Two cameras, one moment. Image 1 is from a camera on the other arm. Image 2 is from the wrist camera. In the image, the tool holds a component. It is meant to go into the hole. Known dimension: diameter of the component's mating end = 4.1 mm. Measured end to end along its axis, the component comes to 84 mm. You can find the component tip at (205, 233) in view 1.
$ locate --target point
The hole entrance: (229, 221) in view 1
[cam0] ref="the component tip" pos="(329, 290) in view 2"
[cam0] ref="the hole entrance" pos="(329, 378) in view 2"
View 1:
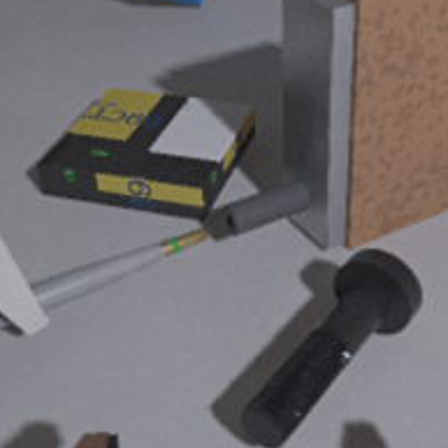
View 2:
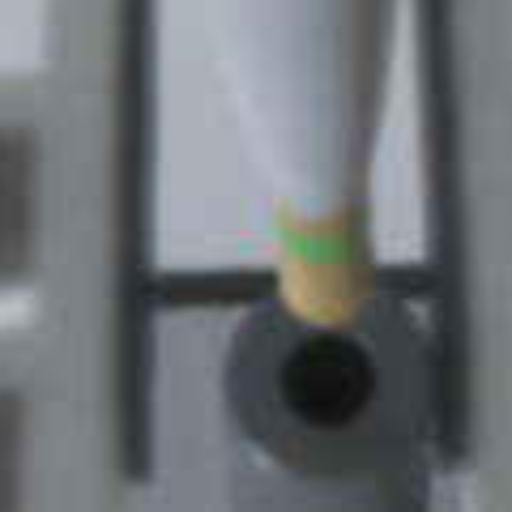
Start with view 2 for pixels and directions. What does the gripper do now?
Shift the component 1.3 mm nearer to the camera. Then slide it straight in.
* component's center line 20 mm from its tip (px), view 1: (144, 257)
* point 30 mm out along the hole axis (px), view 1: (136, 255)
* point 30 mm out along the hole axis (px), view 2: (330, 130)
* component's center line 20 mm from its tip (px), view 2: (314, 120)
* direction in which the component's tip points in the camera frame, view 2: [-0.01, 0.52, 0.86]
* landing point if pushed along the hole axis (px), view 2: (329, 350)
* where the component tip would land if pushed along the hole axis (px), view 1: (229, 224)
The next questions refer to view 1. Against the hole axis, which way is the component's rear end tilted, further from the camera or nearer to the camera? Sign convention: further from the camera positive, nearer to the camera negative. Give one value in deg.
-1
